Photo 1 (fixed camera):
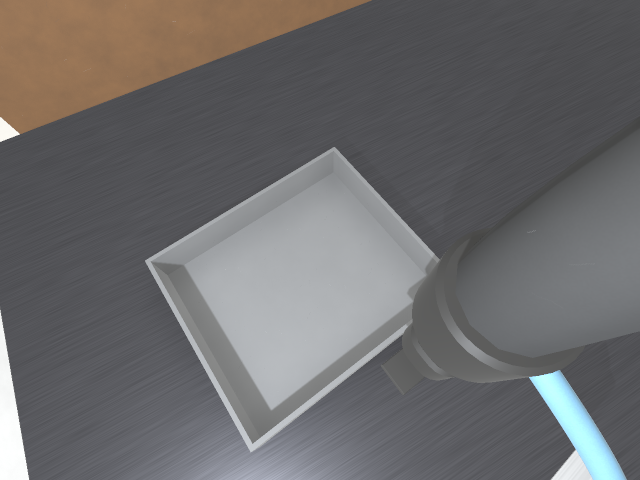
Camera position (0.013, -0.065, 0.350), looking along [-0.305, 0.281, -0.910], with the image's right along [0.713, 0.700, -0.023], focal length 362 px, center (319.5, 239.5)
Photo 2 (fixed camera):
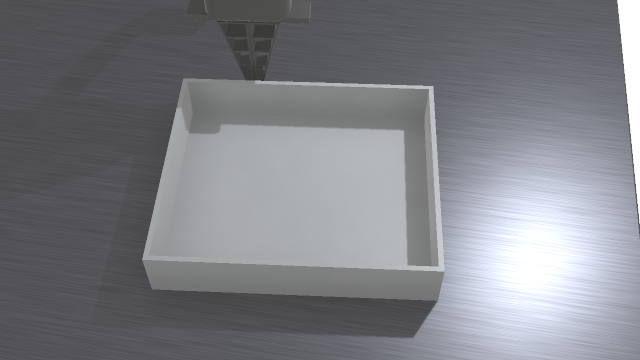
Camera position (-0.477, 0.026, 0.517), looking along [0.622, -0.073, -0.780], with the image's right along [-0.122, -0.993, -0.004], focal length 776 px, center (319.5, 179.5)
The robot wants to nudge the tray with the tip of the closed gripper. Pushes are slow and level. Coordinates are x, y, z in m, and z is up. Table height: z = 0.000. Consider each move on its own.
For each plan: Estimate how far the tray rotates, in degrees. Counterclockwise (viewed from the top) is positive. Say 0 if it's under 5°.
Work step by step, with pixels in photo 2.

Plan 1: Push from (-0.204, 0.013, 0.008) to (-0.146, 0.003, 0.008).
Center of mass: (301, 188)
Path: (294, 325) to (299, 257)
Looking along the push, its line passes 0.003 m right of the center of mass.
That leaves almost no lever to turn it.
Answer: 0

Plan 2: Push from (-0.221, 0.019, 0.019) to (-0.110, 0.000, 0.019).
Center of mass: (301, 188)
Path: (288, 340) to (299, 212)
The line of the push goes through the center of mass.
That leaves almost no lever to turn it.
Answer: 0

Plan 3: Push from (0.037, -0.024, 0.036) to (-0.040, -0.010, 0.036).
Center of mass: (301, 188)
Path: (307, 67) to (302, 131)
Looking along the push, its line passes 0.002 m right of the center of mass.
That leaves almost no lever to turn it.
Answer: 0

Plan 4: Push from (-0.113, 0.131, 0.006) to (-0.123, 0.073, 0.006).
Center of mass: (301, 188)
Path: (136, 241) to (209, 244)
Looking along the push, its line passes 0.055 m right of the center of mass.
Pushing on the right turns it counterclockwise.
Answer: 9

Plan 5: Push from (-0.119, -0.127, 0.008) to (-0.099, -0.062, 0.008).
Center of mass: (301, 188)
Path: (456, 212) to (373, 200)
The line of the push goes through the center of mass.
That leaves almost no lever to turn it.
Answer: 0
